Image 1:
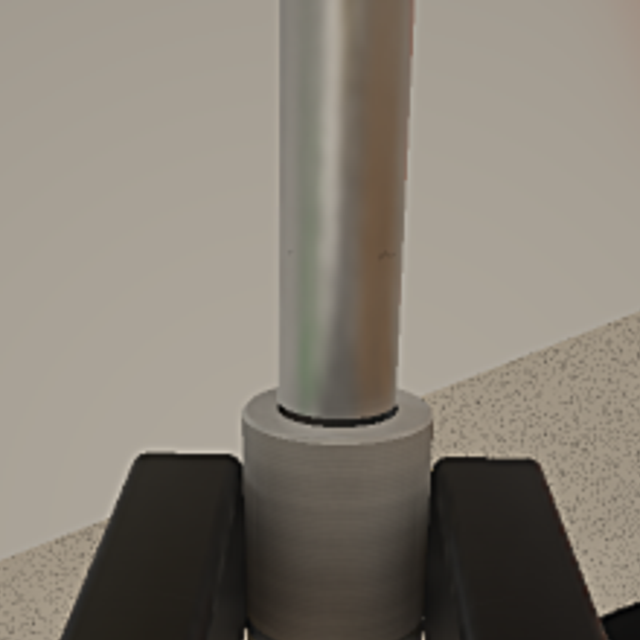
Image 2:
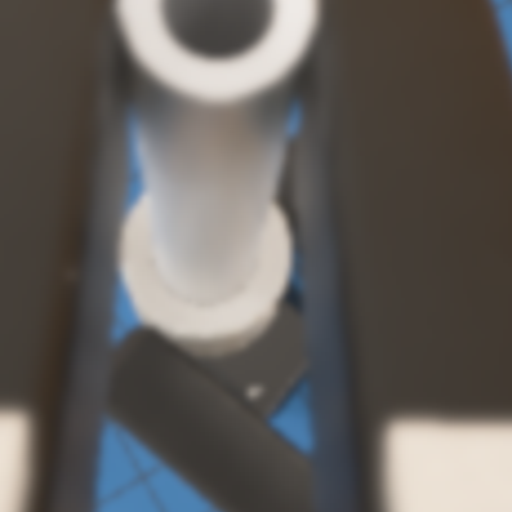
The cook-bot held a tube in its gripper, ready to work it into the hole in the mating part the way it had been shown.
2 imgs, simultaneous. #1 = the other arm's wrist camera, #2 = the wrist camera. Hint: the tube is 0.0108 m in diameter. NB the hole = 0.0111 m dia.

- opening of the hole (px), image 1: (337, 407)
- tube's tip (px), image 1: (337, 400)
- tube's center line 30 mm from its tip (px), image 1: (345, 43)
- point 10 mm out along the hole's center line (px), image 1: (339, 299)
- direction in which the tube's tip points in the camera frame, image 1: [-0.02, 0.90, 0.43]
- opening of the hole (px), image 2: (205, 251)
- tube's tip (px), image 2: (206, 251)
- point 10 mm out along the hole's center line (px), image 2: (205, 237)
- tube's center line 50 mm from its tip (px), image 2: (210, 157)
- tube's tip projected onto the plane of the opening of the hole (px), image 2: (206, 252)
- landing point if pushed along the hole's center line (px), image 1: (337, 408)

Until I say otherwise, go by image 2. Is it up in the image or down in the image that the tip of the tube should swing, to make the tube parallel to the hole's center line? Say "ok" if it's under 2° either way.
ok
